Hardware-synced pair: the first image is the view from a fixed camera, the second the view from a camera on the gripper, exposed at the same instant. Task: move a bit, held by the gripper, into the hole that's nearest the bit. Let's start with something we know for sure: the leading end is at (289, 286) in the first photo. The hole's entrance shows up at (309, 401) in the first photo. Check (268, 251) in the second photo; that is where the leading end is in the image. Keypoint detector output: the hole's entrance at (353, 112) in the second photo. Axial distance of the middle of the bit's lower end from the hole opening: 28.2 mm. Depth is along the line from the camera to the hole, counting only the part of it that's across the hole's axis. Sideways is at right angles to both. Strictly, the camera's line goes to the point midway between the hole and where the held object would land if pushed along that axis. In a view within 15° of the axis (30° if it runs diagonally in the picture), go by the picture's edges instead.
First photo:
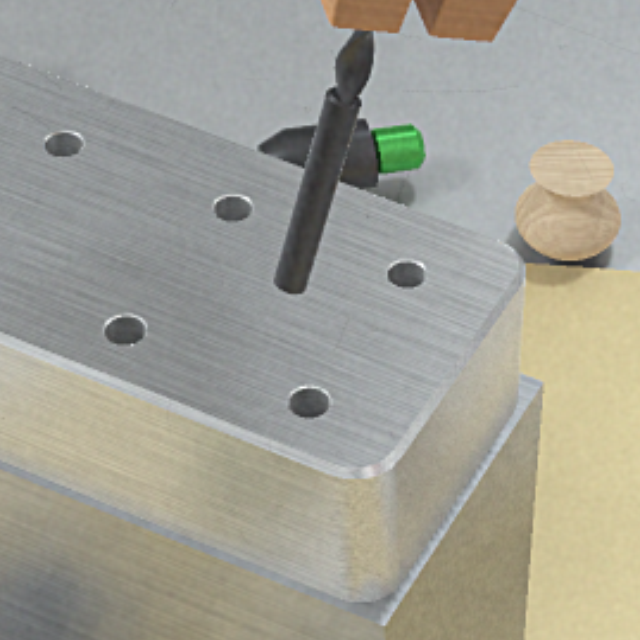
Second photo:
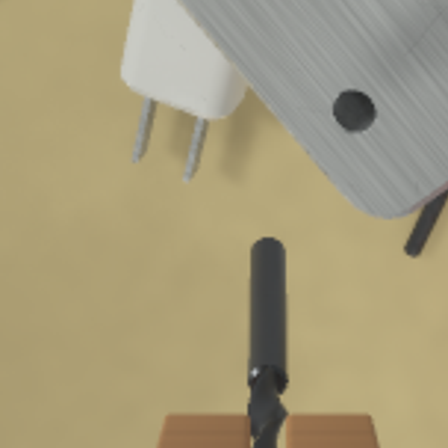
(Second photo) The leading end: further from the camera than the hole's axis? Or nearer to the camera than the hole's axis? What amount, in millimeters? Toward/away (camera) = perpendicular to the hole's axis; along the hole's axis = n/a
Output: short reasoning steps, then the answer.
The second photo: leading end at (268, 251), hole at (353, 112)
The first photo: leading end at (289, 286), hole at (309, 401)
Let g be the gap along the axis, d the offset away from the second photo's camera, and s the offset to the right in the second photo
s ≈ 0.0 mm
In the second photo it looks 18.7 mm out along the axis: 0.47 g + 0.88 d = 18.7
In the first photo it looks 14.6 mm out along the axis: 0.67 g - 0.72 d - 0.17 s = 14.6
Solving: g = 28.4 mm, d = 6.1 mm
So: Further, 6.1 mm

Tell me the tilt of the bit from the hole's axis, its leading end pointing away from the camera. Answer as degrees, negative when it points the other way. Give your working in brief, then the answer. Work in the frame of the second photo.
Leading end at (268, 251)
30 mm back along its center line: (268, 390)
If it were straight, that would be at (183, 389)
The difference has a component of 35.7 px nearer to the camera
At about 7.61 px/mm, that's 35.7 / 7.61 = 4.7 mm
Its back end leans asin(4.7 / 30) = 9° that way, so its leading end points further from the camera
So: 9

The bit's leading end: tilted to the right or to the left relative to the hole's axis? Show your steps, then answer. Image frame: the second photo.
Leading end at (268, 251)
30 mm back along its center line: (268, 390)
If it were straight, that would be at (183, 389)
The difference has a component of 72.3 px to the right
At about 9.68 px/mm, that's 72.3 / 9.68 = 7.5 mm
Its back end leans asin(7.5 / 30) = 14° that way, so its leading end points to the left
So: Left
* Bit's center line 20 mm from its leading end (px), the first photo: (327, 156)
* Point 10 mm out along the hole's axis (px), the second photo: (333, 145)
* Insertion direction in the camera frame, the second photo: [0.29, -0.60, 0.74]
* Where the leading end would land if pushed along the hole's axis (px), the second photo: (331, 149)
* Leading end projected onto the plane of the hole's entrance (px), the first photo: (301, 434)

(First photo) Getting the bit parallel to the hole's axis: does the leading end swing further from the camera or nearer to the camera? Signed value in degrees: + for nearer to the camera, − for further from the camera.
-6

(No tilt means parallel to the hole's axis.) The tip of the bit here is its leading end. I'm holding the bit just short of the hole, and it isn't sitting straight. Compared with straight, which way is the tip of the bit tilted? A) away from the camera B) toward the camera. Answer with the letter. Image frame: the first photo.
B
